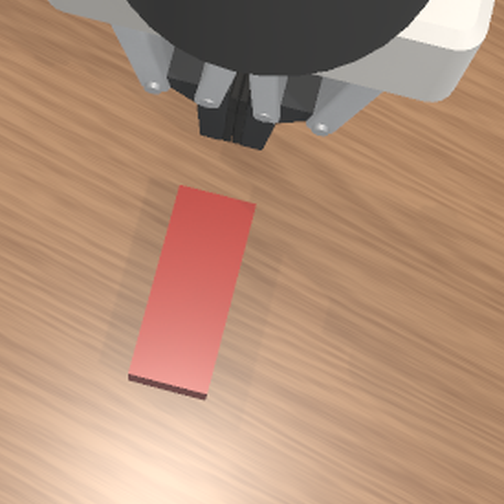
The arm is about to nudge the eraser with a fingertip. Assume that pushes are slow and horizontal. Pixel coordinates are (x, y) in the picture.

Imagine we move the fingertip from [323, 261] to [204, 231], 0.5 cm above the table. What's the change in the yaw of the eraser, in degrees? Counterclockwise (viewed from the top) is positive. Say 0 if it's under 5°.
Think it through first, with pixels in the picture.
In the picture, it goes mostly left.
The center of mass is at [192, 292].
The push's line passes above the center of mass.
Pushing left, above the center of mass, turns it counterclockwise.
Answer: 41
